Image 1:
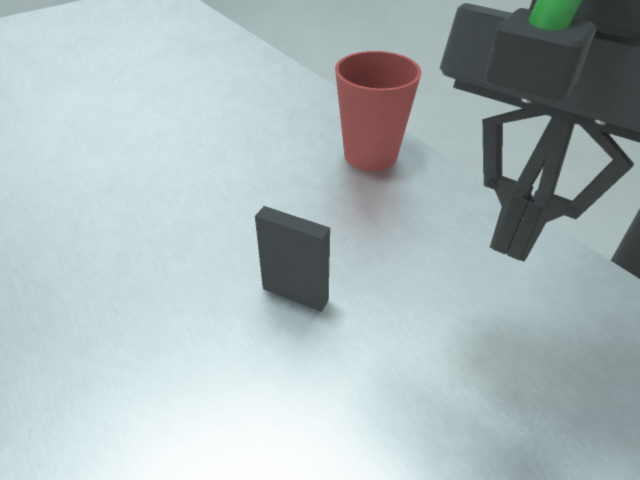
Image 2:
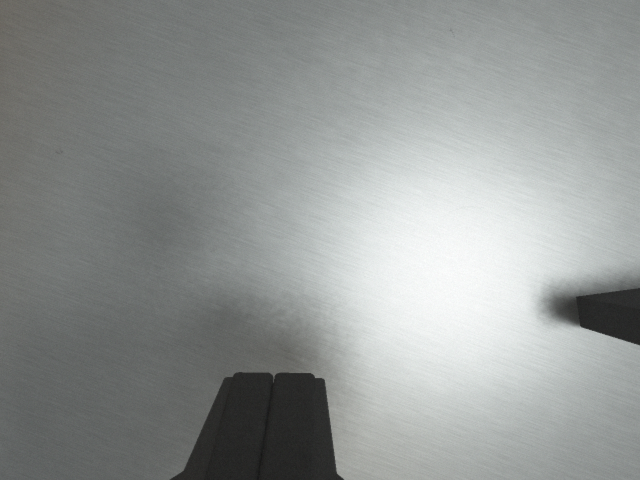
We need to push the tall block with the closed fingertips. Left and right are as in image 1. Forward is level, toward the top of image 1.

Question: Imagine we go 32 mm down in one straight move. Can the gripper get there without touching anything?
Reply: Yes.
